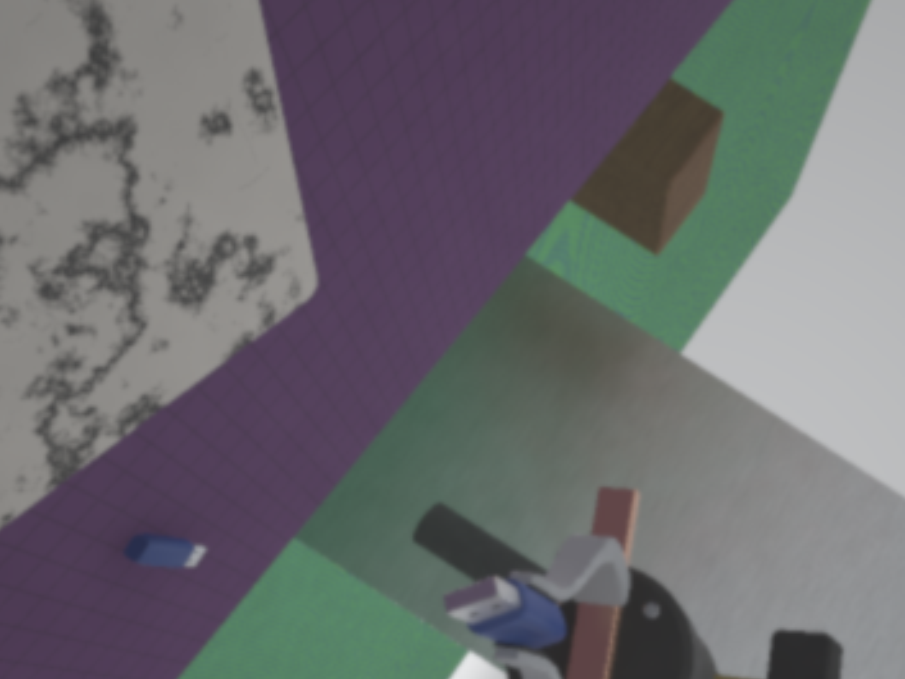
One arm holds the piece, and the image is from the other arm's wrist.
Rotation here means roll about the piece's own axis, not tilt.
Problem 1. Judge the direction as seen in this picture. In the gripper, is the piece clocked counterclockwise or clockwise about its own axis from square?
counterclockwise
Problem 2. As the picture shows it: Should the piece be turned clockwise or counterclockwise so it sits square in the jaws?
clockwise
